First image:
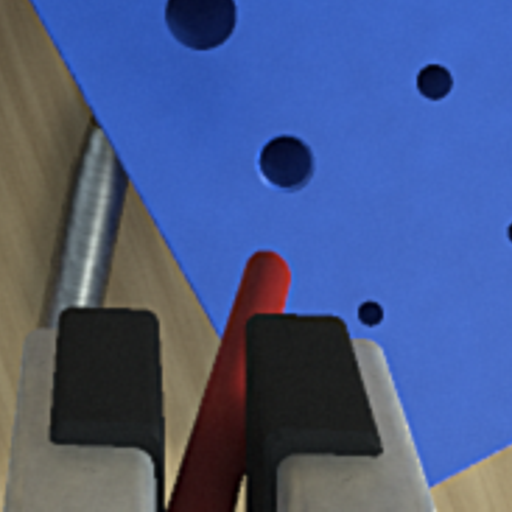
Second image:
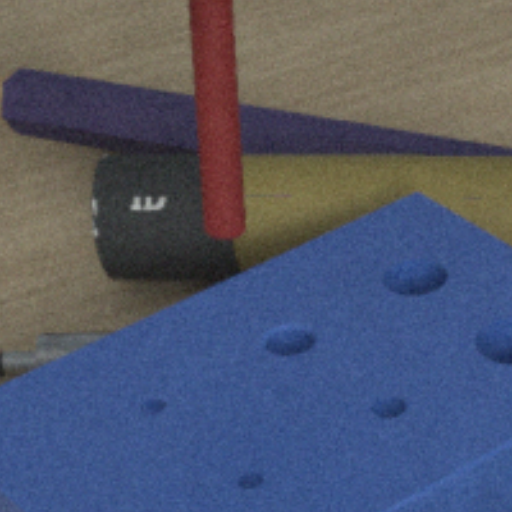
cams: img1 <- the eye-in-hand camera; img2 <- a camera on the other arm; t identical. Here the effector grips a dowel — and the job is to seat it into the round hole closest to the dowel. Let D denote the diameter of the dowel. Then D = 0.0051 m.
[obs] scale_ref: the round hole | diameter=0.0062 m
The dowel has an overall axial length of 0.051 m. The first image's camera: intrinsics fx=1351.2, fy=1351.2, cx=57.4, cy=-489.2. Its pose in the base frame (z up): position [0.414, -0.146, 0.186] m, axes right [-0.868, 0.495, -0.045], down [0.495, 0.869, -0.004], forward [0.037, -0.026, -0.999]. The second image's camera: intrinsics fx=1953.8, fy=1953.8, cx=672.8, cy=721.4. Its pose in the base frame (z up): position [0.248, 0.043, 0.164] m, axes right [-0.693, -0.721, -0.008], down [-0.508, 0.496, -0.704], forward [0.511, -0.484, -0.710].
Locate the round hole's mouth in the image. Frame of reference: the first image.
(285, 163)

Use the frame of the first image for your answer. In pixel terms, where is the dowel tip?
(268, 272)

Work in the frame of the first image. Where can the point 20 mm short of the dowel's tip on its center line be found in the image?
(244, 357)

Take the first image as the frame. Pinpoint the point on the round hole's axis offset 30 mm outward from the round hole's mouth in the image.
(322, 308)

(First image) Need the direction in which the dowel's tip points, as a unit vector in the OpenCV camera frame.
[0.27, 0.12, 0.96]

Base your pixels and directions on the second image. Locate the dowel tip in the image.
(225, 235)

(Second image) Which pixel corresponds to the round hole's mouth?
(289, 339)

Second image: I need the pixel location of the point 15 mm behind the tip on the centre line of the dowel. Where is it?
(217, 112)

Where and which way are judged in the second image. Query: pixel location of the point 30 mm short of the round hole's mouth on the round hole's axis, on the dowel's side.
(251, 124)

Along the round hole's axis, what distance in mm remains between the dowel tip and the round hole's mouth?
14.0 mm

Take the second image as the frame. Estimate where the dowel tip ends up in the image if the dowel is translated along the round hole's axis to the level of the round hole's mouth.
(244, 330)

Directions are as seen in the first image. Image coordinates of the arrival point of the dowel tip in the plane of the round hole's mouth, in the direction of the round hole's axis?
(255, 207)

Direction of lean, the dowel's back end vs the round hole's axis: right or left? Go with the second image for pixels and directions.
right

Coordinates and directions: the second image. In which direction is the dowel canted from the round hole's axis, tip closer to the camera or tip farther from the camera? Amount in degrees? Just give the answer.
13.0° closer

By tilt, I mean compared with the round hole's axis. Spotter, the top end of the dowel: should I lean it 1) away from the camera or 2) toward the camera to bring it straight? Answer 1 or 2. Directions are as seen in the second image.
2

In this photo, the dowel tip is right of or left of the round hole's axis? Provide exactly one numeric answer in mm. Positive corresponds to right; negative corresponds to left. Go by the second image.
-5.5

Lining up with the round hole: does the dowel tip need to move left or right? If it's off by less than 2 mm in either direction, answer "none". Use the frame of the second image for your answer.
right

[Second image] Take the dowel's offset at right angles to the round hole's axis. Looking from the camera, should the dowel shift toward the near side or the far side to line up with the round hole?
Near side
